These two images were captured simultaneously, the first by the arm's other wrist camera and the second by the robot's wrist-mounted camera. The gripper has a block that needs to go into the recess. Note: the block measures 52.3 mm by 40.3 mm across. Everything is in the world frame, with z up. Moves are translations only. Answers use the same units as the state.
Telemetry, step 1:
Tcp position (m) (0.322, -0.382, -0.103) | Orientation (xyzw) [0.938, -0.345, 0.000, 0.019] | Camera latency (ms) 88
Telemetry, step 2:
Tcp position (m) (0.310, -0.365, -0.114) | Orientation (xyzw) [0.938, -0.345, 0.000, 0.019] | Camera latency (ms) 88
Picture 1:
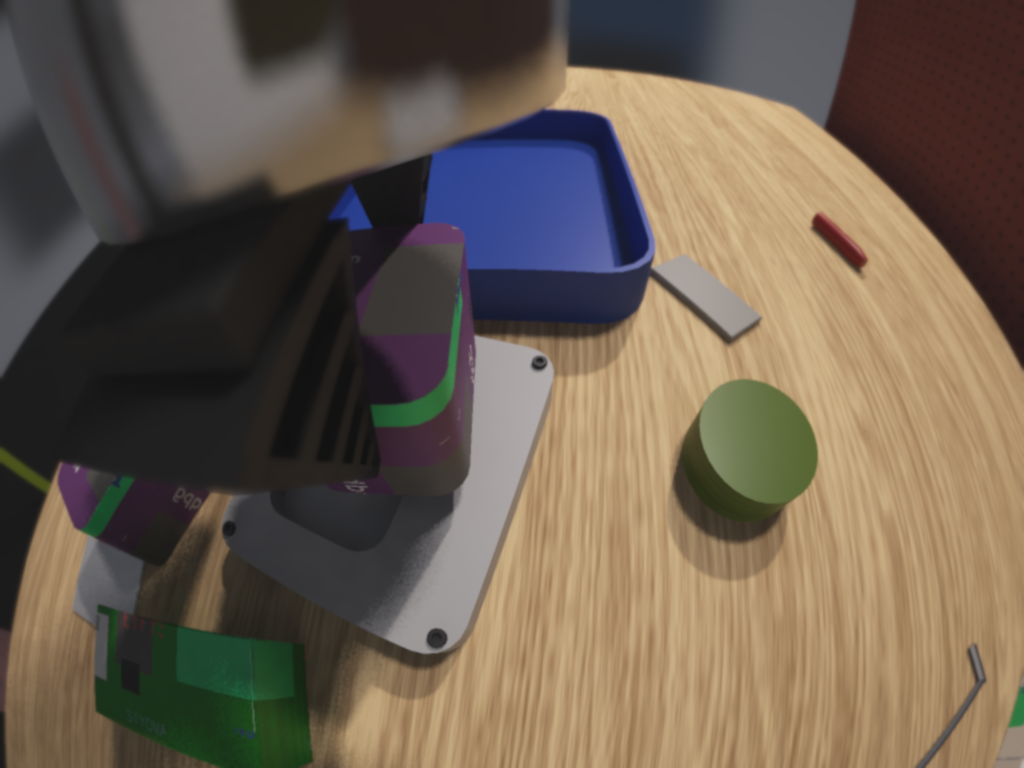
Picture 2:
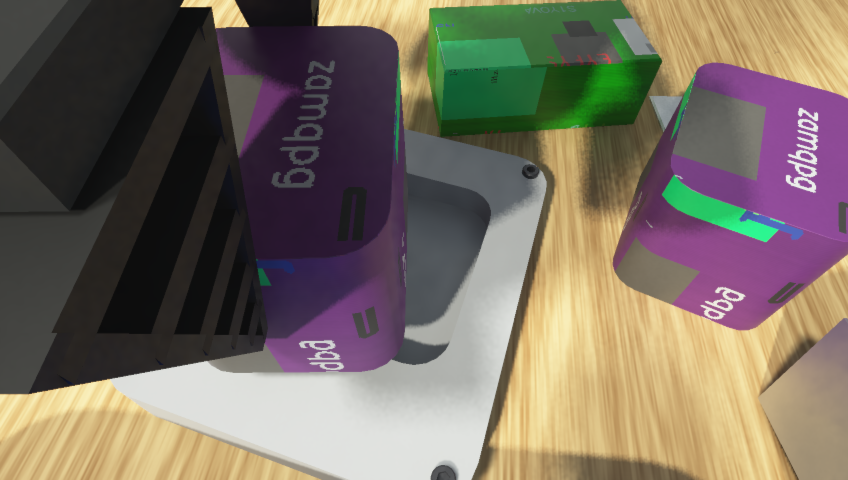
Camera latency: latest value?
88 ms
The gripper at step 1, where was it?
(0.322, -0.382, -0.103)
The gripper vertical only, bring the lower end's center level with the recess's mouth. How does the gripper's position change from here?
(0.000, 0.000, -0.010)
